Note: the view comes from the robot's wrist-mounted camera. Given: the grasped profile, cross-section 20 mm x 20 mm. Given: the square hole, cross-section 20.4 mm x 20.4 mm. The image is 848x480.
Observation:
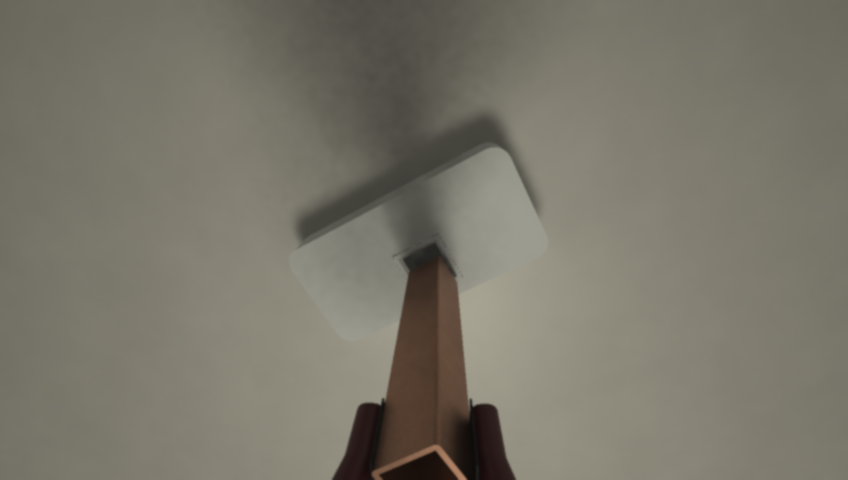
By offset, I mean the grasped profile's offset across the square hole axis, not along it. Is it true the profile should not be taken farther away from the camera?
Yes
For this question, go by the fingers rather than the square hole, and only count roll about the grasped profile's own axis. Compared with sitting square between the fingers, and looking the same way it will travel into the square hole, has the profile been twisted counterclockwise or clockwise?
counterclockwise
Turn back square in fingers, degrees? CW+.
+30°
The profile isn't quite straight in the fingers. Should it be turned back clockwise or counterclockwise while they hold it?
It should be turned back clockwise, 30 degrees.
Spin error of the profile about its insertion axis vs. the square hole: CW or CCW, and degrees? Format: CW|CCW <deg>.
CCW 3
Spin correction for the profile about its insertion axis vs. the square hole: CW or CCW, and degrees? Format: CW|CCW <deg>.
CW 3
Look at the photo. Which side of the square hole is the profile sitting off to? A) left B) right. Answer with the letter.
B
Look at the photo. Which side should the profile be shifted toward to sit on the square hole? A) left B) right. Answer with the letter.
A
